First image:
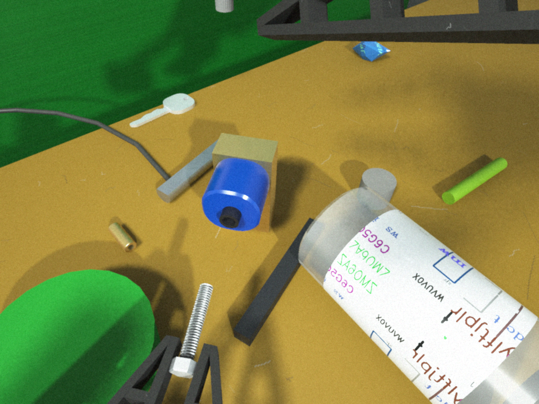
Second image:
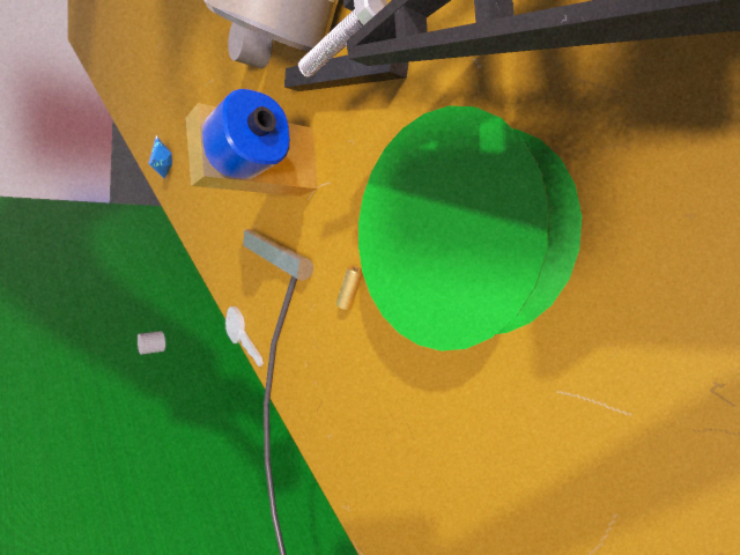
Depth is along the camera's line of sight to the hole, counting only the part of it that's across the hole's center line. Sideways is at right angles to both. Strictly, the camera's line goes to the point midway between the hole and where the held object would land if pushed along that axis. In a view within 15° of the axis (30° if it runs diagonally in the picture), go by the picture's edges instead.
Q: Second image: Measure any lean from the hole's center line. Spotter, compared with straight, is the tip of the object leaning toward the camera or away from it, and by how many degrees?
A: Toward the camera, 4°
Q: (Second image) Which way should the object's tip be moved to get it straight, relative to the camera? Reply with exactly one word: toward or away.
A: away
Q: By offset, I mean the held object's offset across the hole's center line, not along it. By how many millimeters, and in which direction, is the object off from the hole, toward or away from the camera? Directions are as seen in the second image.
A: 1.7 mm toward the camera
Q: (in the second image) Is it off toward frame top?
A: Yes
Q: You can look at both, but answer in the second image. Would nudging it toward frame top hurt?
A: Yes
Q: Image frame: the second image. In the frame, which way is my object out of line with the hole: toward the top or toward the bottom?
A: top
